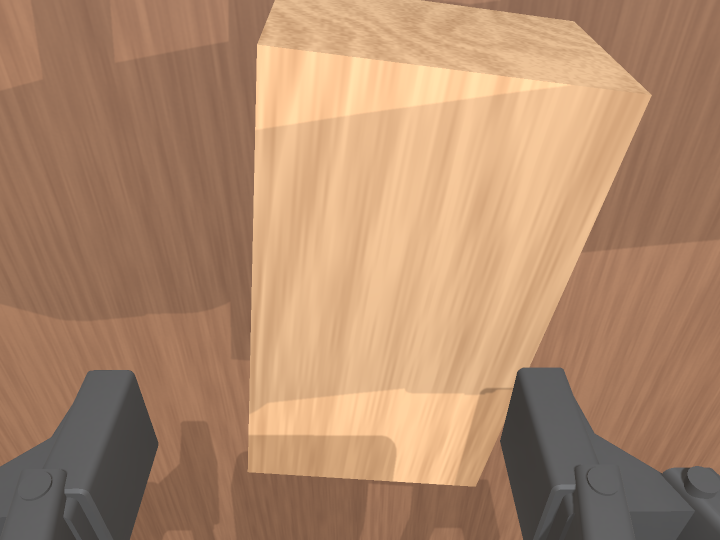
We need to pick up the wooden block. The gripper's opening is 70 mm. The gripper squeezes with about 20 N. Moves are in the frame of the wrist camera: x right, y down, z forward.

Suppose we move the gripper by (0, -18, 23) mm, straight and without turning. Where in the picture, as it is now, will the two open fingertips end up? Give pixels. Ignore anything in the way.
(182, 307) and (481, 305)

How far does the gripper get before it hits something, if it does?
About 15 mm

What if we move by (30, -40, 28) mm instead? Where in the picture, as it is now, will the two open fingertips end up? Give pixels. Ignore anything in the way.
(314, 215) and (603, 215)

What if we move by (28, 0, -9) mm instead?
(287, 420) and (674, 417)

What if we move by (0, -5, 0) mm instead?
(148, 381) and (507, 379)

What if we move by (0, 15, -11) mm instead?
(124, 509) and (523, 505)
